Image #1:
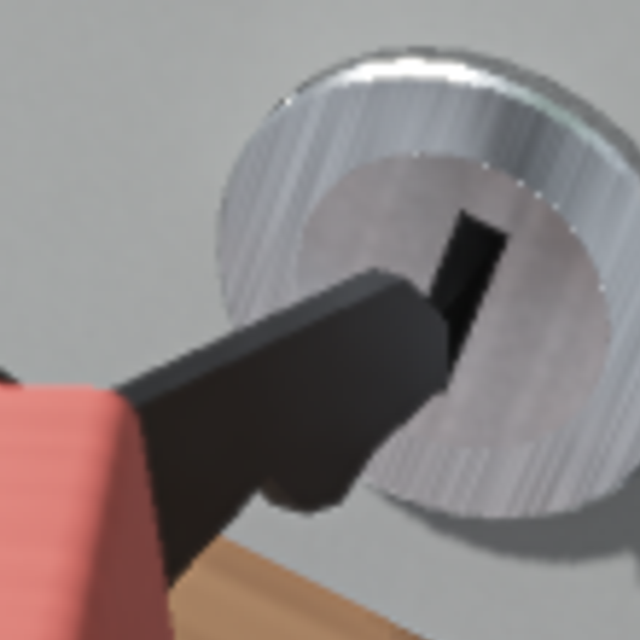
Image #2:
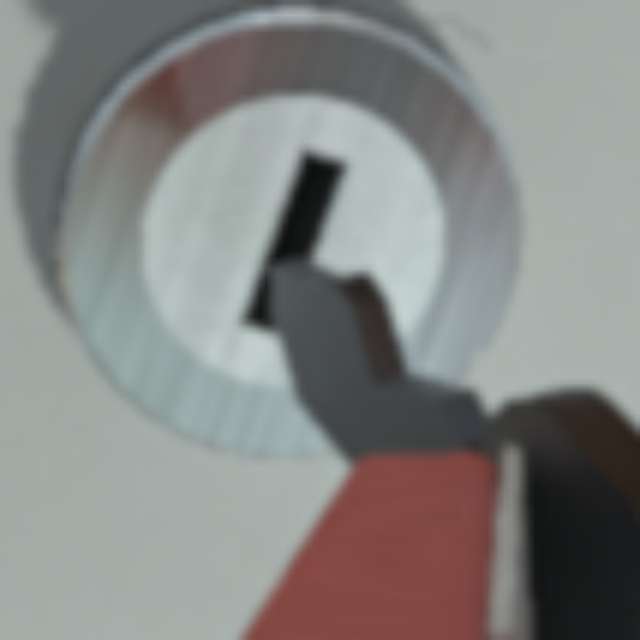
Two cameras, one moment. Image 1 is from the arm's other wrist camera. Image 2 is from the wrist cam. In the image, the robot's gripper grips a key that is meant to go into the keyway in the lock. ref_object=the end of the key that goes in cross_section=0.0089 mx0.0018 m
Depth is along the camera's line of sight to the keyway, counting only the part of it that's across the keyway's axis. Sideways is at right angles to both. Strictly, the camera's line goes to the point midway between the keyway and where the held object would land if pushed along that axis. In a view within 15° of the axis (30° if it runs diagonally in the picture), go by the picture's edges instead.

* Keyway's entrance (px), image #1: (452, 304)
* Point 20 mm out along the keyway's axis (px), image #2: (350, 397)
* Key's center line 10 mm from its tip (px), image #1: (288, 421)

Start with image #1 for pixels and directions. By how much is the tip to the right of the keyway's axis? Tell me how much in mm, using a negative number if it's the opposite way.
0

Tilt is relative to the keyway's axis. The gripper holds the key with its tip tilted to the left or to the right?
The tip is tilted to the right.

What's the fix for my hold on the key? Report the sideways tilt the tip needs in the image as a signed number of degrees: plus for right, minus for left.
-15.8°
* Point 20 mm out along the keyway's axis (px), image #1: (275, 527)
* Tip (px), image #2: (288, 288)
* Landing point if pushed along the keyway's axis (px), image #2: (276, 253)

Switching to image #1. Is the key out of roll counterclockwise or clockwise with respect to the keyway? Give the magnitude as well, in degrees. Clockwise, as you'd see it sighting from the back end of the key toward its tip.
Counterclockwise, 22.5°

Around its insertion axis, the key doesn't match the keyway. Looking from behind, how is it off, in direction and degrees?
Counter-clockwise by 22.5°
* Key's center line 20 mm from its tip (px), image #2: (460, 485)
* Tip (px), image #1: (431, 348)
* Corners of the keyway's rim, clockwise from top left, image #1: (461, 208), (510, 234), (444, 396), (396, 371)
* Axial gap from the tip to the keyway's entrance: 5 mm
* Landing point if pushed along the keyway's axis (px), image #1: (470, 298)
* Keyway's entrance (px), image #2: (293, 244)
